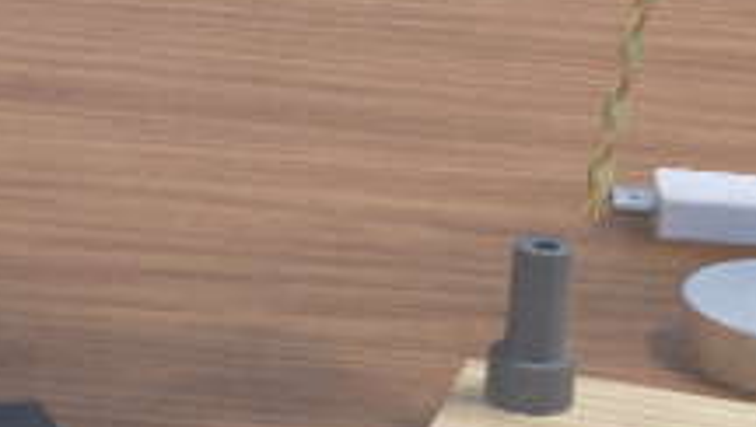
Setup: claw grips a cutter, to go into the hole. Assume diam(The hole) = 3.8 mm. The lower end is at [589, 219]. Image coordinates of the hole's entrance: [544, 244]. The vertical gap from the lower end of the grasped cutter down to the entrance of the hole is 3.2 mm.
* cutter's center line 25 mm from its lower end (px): [635, 40]
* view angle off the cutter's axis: 89°
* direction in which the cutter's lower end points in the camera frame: [-0.24, 0.97, 0.06]
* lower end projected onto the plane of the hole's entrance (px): [587, 241]
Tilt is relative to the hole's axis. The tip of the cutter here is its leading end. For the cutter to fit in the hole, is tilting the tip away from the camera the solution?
Yes
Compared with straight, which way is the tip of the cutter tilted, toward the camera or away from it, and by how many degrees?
Toward the camera, 18°
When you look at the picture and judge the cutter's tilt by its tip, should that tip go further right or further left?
The tip should go further right.
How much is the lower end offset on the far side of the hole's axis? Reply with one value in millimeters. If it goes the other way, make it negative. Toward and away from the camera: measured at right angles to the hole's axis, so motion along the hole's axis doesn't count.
3
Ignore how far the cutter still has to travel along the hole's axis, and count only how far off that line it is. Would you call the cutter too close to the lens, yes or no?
No
